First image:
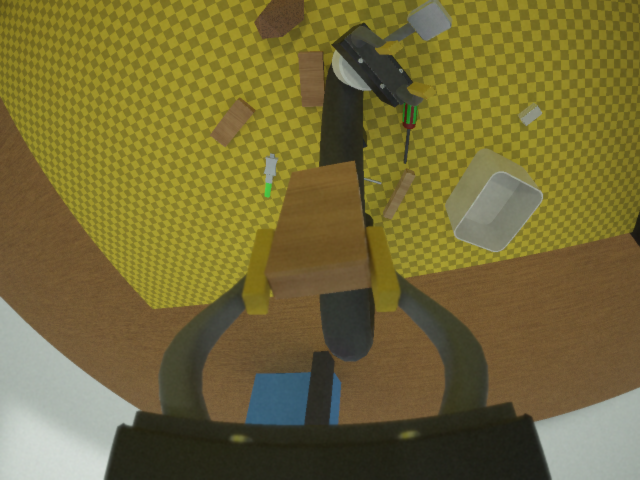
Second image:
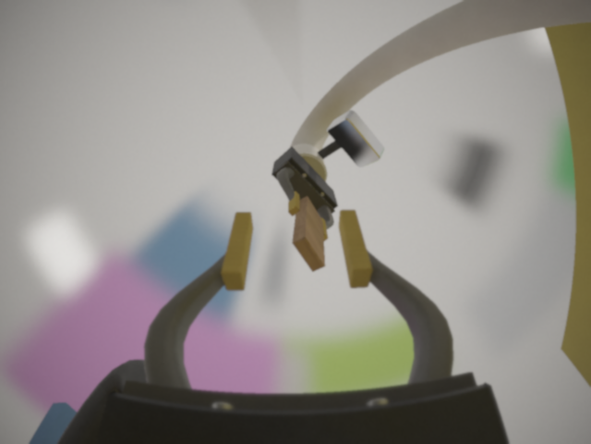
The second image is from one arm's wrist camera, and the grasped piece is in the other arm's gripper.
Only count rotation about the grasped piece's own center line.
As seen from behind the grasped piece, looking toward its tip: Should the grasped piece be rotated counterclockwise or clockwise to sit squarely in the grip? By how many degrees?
12° clockwise
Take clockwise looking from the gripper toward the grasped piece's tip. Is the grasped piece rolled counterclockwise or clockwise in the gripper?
counterclockwise
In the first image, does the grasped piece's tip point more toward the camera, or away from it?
away
